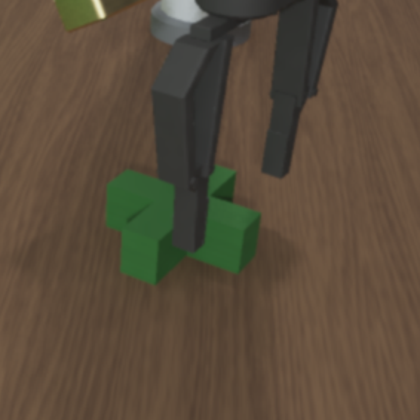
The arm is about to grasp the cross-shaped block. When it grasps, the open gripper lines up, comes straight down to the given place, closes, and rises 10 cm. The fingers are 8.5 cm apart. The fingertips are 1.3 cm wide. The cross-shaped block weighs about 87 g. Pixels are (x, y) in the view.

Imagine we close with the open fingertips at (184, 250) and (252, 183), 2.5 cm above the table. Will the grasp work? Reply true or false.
true
